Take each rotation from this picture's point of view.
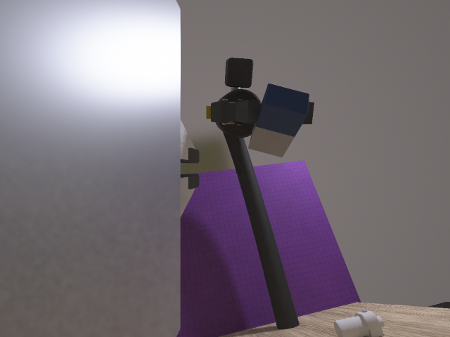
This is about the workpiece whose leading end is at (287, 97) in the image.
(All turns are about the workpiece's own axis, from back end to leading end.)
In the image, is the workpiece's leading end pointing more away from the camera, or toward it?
Toward

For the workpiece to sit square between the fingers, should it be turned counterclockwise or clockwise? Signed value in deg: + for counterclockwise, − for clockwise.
+18
